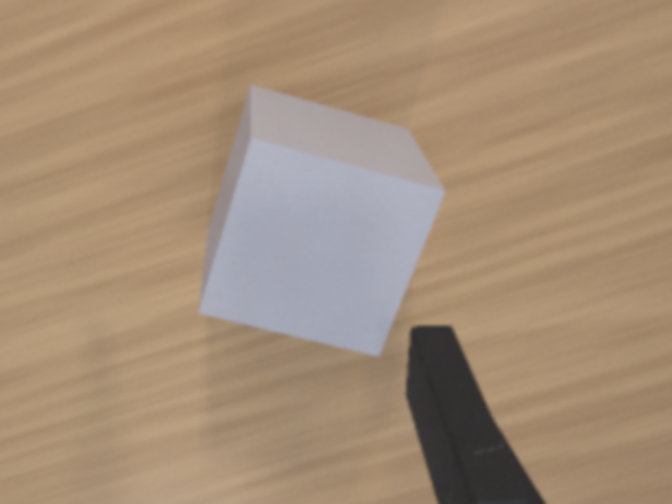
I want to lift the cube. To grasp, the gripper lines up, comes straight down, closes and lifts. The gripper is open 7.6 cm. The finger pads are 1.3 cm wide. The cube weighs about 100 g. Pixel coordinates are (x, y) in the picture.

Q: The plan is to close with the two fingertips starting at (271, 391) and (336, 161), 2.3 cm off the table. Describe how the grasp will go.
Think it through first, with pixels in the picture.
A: Way in: a finger hits the cube at (376, 200).
Answer: A finger hits the cube on the way in.
